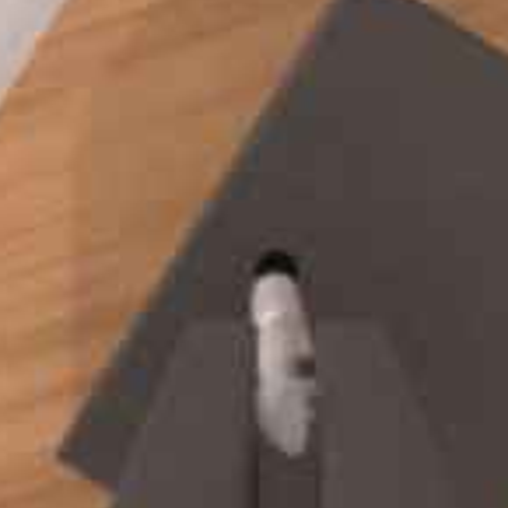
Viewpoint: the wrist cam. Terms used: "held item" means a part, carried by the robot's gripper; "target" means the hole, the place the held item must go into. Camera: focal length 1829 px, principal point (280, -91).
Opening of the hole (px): (276, 272)
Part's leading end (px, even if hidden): (275, 297)
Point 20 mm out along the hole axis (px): (276, 303)
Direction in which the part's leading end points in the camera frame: [-0.02, 0.09, 1.00]
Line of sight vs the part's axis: 7°
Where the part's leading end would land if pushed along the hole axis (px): (276, 264)
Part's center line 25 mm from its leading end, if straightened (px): (275, 349)

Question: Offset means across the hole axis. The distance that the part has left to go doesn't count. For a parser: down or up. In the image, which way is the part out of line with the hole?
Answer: up

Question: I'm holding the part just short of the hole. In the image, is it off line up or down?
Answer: up

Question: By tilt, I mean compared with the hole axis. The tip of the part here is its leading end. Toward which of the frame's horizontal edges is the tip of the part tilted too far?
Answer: Toward the bottom edge

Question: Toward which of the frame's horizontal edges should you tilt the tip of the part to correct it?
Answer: Toward the top edge
